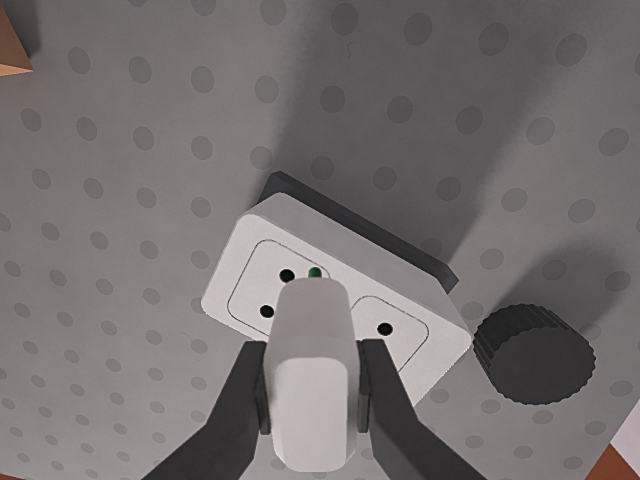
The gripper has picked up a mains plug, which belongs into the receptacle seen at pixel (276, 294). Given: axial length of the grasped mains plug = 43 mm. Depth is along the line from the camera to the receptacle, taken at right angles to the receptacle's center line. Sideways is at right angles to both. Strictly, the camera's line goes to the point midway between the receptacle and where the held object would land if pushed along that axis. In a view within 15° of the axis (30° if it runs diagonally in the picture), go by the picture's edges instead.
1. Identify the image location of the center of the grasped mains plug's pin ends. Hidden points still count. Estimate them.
(315,296)
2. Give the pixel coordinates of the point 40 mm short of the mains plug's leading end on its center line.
(313,405)
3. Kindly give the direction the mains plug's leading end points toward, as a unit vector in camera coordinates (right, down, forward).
[-0.01, -0.37, 0.93]
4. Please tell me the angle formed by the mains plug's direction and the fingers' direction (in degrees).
0 deg
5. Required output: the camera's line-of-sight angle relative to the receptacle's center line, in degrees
33 deg
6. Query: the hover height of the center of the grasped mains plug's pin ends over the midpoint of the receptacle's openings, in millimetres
15 mm
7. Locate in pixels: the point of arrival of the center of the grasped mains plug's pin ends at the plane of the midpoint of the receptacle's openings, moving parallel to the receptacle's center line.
(320,277)
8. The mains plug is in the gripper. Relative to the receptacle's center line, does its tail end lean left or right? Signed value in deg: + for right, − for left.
7
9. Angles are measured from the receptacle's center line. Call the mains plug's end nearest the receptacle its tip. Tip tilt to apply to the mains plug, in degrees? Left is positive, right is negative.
-7°
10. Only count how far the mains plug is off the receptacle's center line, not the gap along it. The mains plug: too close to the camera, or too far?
Too close
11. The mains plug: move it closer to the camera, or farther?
Farther
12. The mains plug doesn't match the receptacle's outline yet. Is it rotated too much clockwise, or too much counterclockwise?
It's rotated too much counterclockwise.
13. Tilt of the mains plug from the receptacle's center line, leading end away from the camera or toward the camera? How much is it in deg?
toward, 1 deg
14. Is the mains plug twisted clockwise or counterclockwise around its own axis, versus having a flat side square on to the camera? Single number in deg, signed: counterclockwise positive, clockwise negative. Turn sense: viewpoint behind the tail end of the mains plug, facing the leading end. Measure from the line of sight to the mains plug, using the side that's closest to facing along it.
3
